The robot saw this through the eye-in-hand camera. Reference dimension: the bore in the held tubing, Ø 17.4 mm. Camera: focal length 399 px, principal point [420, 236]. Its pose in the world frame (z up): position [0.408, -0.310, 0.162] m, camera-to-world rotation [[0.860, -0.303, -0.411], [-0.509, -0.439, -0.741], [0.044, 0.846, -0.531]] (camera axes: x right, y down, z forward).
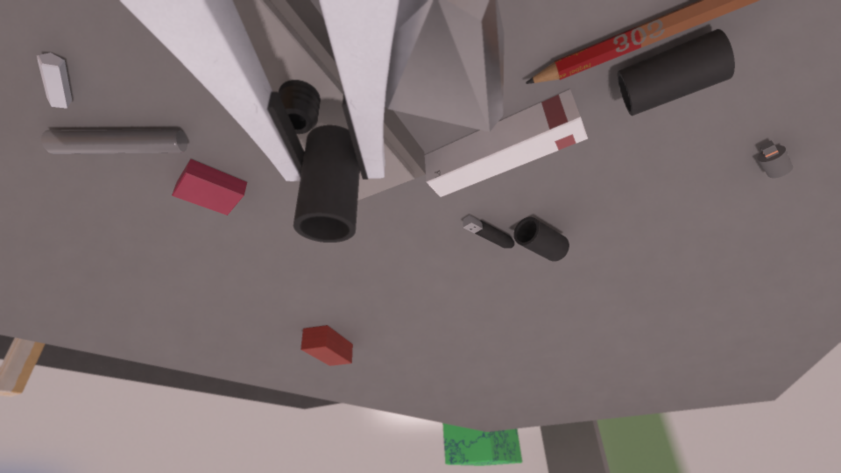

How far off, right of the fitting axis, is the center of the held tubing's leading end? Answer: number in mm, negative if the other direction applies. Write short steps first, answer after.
Leading end at [334, 143], fitting at [295, 121]
Gap along the axis ≈ 6.9 mm
Pushed straight on, it lands at [335, 131]
Its miss has a component of 41.3 px right
Scale that way ≈ 2.59 px/mm
Offset = 41.3 / 2.59 = 15.9 mm
So: +15.9
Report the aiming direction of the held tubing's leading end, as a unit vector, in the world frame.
[0.06, 0.05, -1.00]
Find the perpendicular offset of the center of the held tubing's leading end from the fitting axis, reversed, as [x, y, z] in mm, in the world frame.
[-9.9, 12.5, 0.0]
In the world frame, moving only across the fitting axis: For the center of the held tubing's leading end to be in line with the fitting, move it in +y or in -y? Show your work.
Move right ≈ -16.0 mm, along [0.66, -0.75, 0.00]
Move away from the camera ≈ -0.8 mm, along [-0.75, -0.66, 0.00]
y: -16.0 × -0.75 + -0.8 × -0.66 = 12.5 mm
So: +y
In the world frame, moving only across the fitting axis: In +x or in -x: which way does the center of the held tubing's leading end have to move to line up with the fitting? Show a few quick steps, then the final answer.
Move right ≈ -16.0 mm, along [0.66, -0.75, 0.00]
Move away from the camera ≈ -0.8 mm, along [-0.75, -0.66, 0.00]
x: -16.0 × 0.66 + -0.8 × -0.75 = -10.0 mm
So: -x
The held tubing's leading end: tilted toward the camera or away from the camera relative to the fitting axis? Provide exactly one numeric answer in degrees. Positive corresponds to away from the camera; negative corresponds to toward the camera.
-4
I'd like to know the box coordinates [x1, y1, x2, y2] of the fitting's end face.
[278, 108, 312, 134]
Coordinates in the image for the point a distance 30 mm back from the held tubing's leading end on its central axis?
[327, 207]
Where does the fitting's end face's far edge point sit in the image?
[294, 133]
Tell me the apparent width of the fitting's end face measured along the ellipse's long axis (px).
35 px
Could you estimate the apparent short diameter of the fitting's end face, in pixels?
24 px
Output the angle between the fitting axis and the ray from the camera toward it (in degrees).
43°
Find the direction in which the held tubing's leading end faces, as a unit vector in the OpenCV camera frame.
[-0.01, -0.88, 0.47]
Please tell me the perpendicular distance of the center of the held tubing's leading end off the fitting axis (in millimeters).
16.0 mm
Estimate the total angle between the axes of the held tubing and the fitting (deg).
4°
